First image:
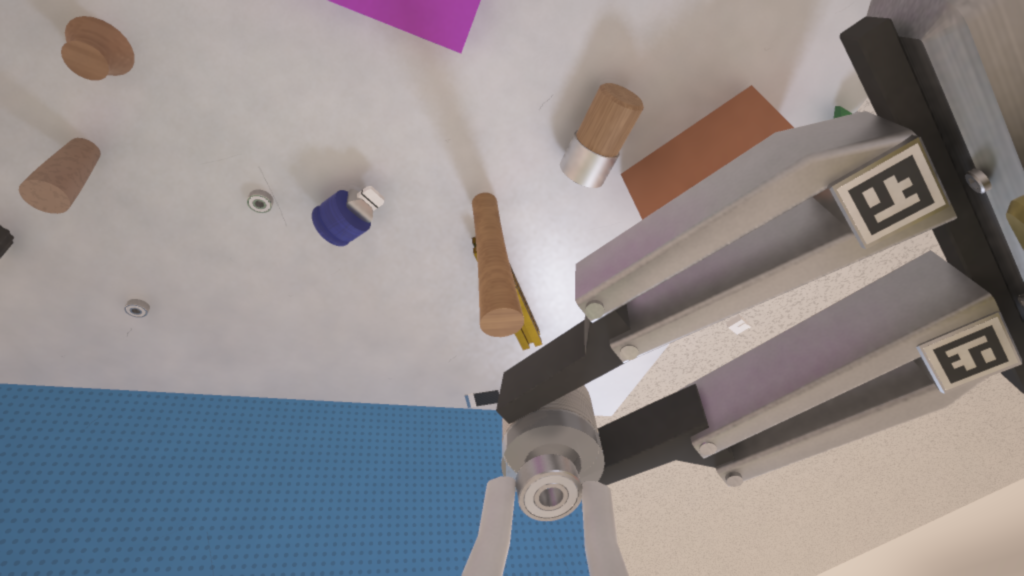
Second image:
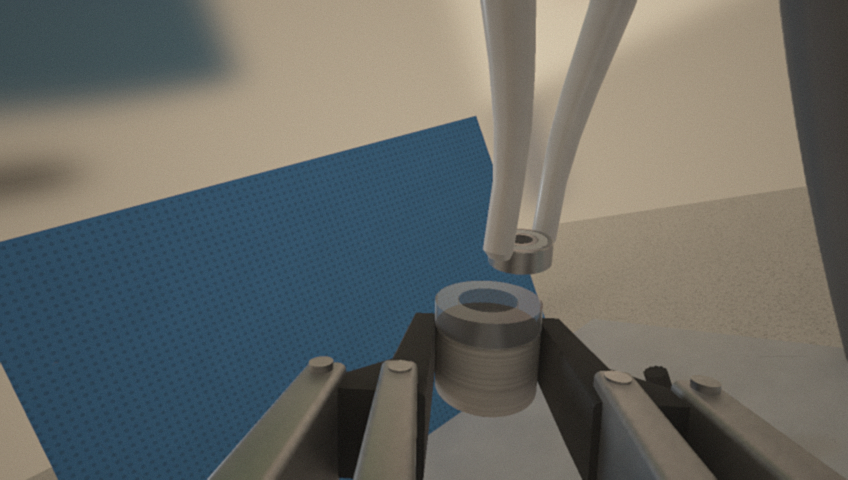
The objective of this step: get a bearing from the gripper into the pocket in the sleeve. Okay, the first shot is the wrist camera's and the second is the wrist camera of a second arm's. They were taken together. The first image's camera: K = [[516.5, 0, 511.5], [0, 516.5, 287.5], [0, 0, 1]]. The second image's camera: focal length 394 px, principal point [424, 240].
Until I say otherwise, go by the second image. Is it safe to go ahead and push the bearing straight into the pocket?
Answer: No. Tilt the bearing's rear end 8 degrees further from the camera, pivoting on its leading end. Move the bearing 0.8 cm to the left and 0.1 cm further from the camera. Then push it straight in.
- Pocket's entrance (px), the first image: [552, 465]
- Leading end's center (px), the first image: [546, 479]
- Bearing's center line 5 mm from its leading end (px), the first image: [550, 494]
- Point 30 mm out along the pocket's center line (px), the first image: [561, 561]
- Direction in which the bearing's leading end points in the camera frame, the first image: [-0.13, -0.38, 0.92]
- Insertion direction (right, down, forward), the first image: [0.00, -0.43, 0.90]
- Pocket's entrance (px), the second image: [488, 299]
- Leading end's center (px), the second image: [519, 260]
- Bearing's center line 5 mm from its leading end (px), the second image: [520, 242]
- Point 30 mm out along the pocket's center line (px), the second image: [492, 191]
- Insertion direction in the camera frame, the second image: [0.00, 0.97, 0.25]
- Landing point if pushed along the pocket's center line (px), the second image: [516, 303]
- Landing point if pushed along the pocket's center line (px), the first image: [543, 445]
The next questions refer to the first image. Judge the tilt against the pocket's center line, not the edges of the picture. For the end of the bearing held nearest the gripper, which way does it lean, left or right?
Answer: right
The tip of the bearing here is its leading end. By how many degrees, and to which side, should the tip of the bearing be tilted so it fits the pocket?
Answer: 8° to the right
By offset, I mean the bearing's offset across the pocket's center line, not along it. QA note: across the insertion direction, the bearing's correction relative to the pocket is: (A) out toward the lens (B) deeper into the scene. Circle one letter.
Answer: B
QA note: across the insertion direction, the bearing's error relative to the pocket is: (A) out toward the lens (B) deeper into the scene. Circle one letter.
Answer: A
